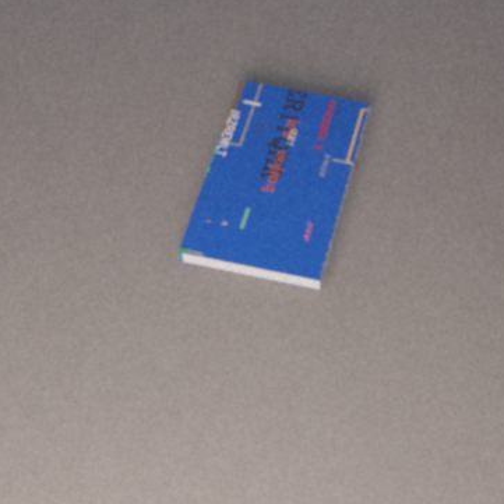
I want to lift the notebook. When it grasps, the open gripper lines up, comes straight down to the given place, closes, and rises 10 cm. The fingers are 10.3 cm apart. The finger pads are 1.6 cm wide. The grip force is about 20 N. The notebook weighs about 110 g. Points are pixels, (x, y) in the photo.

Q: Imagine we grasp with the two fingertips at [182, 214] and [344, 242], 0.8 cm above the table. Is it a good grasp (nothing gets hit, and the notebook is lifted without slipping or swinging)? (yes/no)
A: yes
